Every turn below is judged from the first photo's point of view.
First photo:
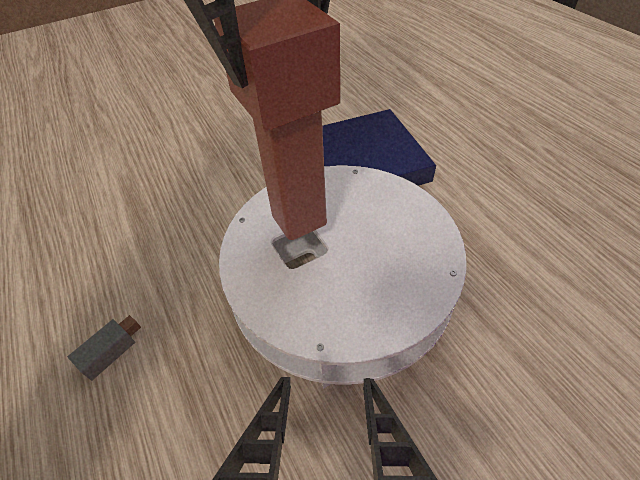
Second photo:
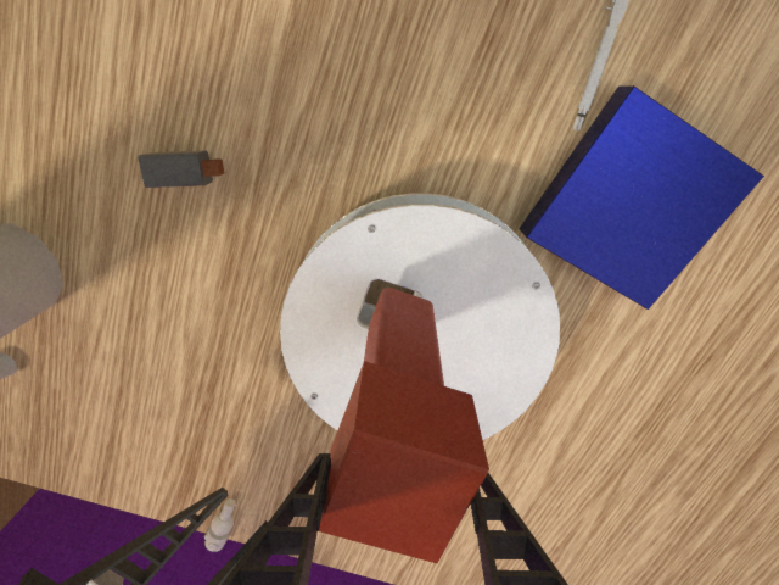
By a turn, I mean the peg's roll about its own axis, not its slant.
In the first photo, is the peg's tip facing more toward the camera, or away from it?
Away

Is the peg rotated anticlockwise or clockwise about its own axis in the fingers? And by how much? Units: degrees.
19.2 degrees clockwise
